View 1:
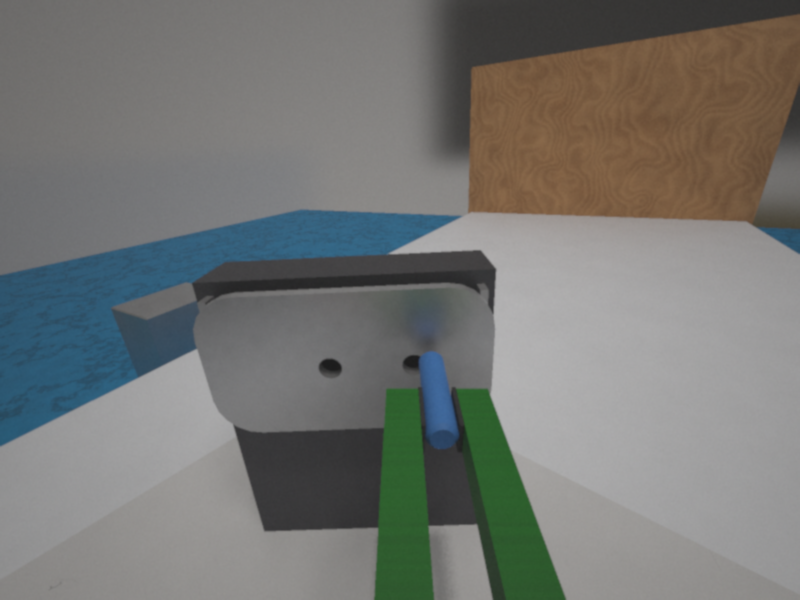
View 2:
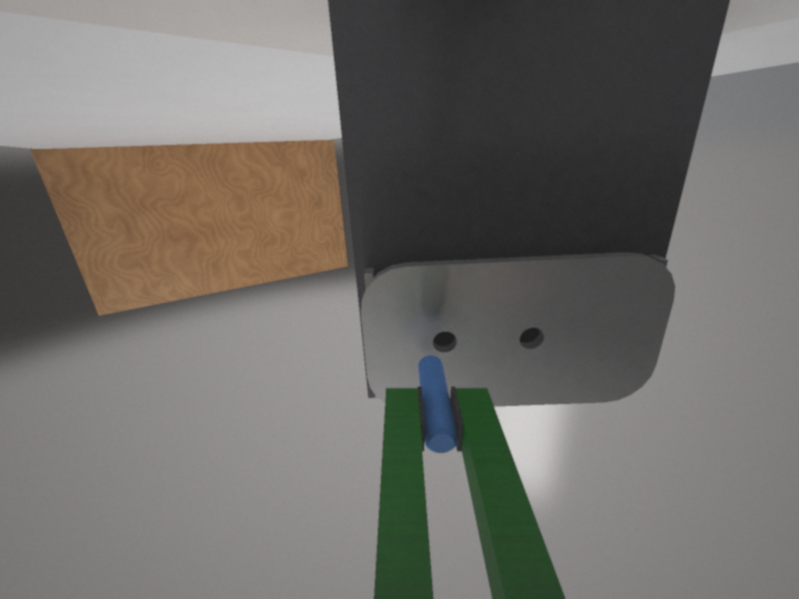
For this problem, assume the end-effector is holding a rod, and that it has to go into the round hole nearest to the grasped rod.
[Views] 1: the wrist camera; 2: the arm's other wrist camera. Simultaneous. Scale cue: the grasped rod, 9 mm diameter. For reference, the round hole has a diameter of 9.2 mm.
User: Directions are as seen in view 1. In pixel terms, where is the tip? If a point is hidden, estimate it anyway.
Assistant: [430, 360]

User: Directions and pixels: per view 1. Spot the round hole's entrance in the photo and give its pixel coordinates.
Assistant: [414, 364]

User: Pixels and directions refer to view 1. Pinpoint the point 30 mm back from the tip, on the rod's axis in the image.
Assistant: [439, 417]

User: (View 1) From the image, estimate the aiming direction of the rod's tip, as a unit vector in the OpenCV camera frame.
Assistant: [0.00, -0.39, 0.92]

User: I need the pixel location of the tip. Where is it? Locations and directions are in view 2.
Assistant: [430, 364]

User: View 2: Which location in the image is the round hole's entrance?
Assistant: [444, 342]

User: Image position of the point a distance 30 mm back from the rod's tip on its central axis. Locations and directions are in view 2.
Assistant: [438, 421]

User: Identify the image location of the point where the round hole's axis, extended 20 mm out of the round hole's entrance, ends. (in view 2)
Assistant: [452, 372]

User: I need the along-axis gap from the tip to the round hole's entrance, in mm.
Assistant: 6 mm

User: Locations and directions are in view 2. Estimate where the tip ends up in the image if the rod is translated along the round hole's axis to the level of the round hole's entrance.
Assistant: [428, 355]

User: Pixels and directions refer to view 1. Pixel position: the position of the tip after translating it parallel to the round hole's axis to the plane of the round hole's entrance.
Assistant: [429, 351]

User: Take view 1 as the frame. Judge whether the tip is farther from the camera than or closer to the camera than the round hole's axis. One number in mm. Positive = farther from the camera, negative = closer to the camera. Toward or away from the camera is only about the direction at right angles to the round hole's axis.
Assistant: -5

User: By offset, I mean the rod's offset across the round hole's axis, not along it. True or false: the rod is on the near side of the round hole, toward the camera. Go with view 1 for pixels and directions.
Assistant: True

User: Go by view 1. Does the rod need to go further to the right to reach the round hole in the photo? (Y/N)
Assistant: N

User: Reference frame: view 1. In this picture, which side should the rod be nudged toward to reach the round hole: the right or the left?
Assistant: It should be nudged toward the left.
